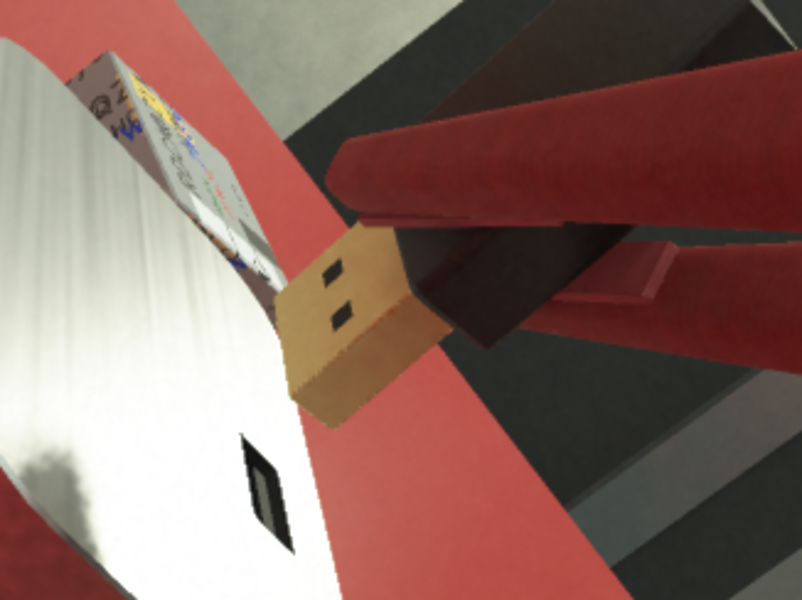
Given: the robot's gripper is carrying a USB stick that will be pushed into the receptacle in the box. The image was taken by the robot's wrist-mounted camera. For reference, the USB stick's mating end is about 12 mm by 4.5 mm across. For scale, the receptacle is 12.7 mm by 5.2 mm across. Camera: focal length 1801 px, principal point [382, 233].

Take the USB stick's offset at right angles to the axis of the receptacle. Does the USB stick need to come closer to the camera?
No.
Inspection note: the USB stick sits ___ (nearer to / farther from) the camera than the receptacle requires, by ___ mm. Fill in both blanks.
Nearer to, 12 mm
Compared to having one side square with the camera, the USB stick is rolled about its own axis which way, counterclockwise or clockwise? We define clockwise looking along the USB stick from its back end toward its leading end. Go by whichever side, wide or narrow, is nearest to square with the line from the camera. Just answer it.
Counterclockwise
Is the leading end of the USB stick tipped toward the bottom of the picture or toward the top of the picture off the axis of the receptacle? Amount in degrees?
Down, 3°
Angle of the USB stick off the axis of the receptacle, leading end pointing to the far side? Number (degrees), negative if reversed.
9
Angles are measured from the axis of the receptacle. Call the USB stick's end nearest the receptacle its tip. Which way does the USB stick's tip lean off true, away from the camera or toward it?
Away
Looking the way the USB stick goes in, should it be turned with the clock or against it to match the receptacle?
With it
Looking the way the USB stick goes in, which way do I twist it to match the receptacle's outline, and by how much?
Clockwise, 5°
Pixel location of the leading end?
[301, 363]
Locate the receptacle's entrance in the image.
[266, 492]
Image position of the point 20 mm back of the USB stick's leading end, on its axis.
[514, 177]
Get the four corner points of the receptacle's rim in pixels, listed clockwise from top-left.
[237, 428], [278, 470], [296, 560], [252, 516]
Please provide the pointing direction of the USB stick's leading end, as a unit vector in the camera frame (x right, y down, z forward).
[-0.72, 0.63, 0.28]
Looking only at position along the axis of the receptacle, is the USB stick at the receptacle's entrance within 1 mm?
No
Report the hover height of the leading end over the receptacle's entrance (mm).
11 mm
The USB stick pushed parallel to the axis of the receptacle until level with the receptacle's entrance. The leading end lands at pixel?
[180, 454]
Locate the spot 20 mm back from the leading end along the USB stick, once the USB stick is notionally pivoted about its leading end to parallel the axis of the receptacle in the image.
[531, 188]
